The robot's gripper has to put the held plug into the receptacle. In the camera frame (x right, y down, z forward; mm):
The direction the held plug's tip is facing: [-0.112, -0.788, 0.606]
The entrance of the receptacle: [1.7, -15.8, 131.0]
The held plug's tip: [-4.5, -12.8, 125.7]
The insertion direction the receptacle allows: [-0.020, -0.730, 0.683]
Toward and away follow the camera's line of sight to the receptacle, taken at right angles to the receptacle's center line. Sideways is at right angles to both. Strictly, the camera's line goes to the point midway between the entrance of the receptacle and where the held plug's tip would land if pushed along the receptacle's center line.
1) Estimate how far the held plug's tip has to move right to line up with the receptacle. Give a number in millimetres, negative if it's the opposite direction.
6.3
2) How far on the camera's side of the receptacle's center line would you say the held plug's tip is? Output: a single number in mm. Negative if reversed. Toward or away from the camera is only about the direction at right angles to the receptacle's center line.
1.9
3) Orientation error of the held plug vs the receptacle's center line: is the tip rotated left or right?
left
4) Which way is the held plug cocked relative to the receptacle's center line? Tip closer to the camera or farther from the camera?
closer
